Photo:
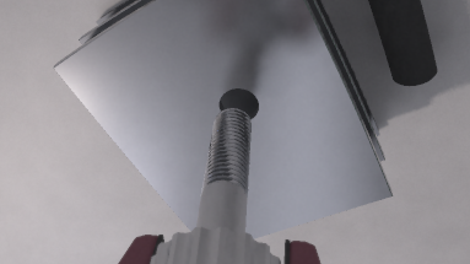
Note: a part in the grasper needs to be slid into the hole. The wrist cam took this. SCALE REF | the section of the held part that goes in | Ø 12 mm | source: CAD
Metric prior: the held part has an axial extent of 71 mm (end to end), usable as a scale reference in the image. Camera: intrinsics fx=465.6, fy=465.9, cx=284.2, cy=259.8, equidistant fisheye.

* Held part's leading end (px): (232, 123)
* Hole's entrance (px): (239, 105)
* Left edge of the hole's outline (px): (219, 102)
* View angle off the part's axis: 32°
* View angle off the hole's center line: 31°
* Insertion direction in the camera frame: [0.03, -0.76, 0.65]
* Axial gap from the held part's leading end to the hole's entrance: 11 mm
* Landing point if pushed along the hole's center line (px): (236, 105)
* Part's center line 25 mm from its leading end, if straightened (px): (222, 174)

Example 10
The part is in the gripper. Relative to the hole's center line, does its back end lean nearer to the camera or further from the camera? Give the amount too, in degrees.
2° nearer
